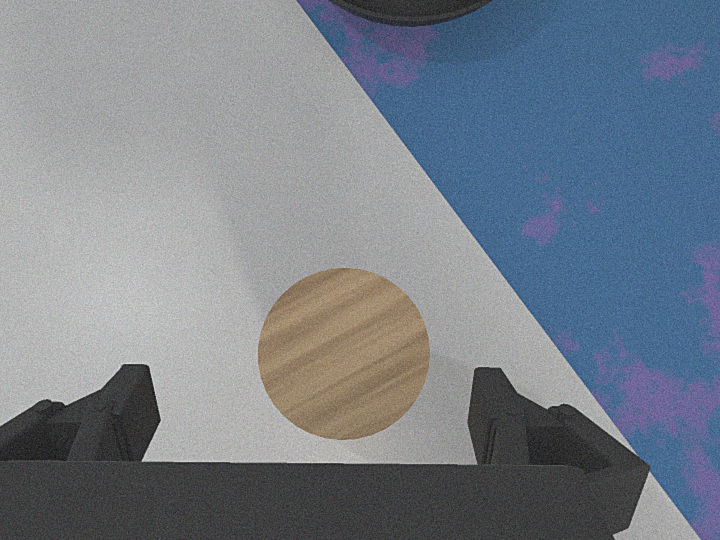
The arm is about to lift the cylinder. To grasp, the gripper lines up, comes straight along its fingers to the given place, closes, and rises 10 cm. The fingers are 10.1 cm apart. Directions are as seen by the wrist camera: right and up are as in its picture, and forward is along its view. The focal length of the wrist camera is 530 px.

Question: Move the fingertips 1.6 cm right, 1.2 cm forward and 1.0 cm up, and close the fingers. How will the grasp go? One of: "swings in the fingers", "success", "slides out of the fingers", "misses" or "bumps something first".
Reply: success

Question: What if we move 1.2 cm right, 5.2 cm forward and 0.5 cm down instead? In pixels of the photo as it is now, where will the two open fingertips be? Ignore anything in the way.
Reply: [231, 376] and [473, 378]

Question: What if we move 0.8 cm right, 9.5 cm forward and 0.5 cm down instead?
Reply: [245, 358] and [447, 360]

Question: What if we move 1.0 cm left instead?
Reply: [123, 393] and [438, 396]
